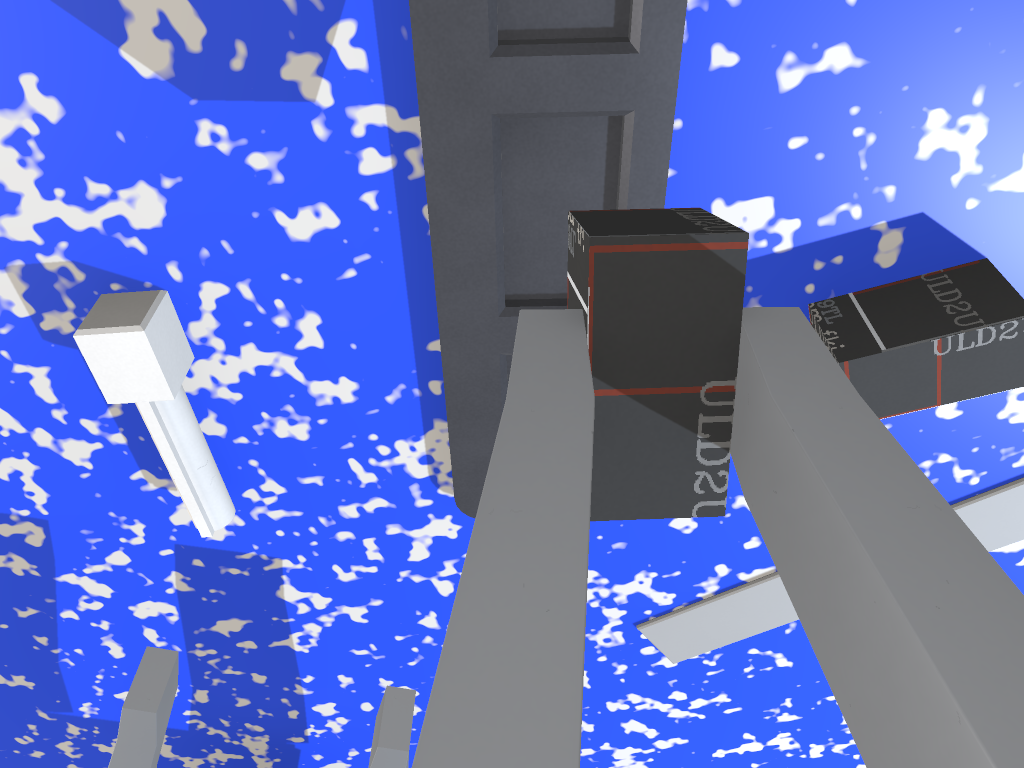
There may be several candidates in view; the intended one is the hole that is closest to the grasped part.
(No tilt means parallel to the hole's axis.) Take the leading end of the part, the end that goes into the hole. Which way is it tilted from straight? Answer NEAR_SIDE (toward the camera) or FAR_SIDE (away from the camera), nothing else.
FAR_SIDE

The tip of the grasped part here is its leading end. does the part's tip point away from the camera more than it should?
yes

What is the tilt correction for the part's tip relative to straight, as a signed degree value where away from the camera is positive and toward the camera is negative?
-19°

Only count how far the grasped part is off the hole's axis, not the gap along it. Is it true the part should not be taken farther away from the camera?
No

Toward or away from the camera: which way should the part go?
Away from the camera

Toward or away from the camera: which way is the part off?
Toward the camera

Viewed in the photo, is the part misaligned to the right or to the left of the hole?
Right

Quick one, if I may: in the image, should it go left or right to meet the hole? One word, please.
left

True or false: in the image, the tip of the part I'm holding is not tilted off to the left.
False

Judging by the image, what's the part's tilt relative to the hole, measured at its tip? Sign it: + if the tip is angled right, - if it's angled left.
-6°
